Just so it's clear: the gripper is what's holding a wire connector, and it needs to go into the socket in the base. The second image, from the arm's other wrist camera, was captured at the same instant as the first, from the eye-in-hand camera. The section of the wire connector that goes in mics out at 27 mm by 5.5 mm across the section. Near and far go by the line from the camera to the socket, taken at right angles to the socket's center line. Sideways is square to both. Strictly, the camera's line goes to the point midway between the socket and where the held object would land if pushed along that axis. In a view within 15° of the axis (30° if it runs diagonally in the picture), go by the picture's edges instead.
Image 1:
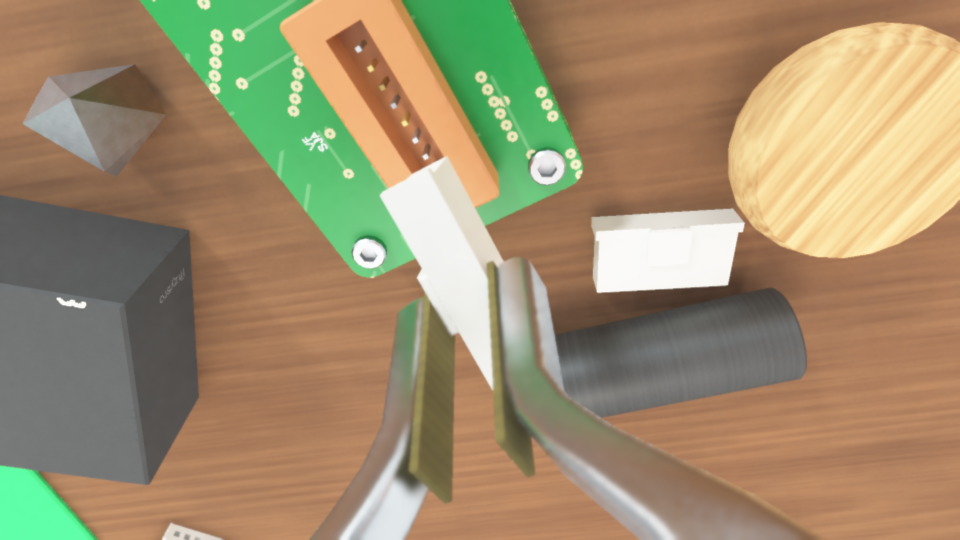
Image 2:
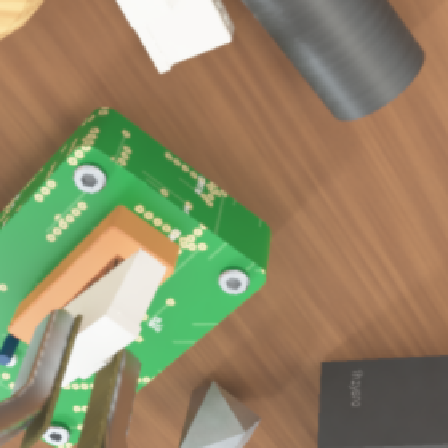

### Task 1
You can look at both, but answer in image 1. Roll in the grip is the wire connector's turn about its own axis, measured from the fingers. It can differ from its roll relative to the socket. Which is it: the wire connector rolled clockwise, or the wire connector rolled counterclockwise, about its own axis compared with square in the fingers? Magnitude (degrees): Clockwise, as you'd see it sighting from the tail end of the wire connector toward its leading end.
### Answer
1° counterclockwise

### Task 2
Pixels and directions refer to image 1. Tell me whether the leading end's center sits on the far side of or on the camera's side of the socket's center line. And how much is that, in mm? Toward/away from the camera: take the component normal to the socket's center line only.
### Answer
12.0 mm to the far side

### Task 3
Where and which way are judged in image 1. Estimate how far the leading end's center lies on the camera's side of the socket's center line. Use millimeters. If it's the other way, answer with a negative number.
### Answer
-12.0

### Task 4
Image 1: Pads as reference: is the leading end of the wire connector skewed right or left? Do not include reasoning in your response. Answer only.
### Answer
left

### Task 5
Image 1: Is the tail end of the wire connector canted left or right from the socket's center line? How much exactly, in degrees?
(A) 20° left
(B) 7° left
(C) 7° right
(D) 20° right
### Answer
B

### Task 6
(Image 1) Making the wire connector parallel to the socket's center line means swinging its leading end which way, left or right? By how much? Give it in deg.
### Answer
7° left

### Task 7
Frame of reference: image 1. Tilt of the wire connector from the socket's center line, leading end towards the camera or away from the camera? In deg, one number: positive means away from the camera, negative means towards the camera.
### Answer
12
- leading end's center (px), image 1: (476, 252)
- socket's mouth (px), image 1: (398, 118)
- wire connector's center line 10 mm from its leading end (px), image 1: (470, 278)
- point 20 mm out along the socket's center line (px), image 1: (376, 174)
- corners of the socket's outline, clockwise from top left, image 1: (325, 40), (360, 19), (461, 185), (429, 201)
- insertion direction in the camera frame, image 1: [0.00, -0.54, 0.84]
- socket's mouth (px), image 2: (88, 302)
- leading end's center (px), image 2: (112, 288)
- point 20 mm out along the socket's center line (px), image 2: (59, 378)
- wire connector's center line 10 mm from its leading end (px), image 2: (88, 333)
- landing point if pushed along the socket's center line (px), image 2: (129, 239)
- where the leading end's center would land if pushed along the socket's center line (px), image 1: (477, 206)
